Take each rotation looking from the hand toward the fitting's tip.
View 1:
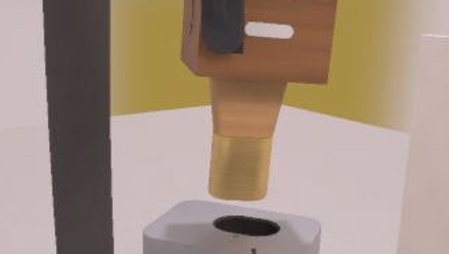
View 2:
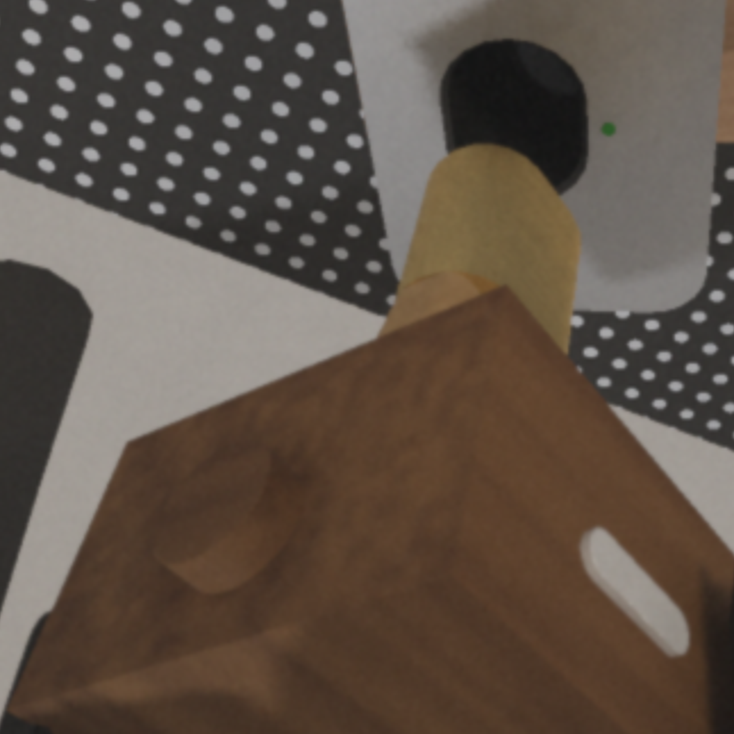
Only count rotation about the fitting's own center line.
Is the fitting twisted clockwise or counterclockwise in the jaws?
Counterclockwise
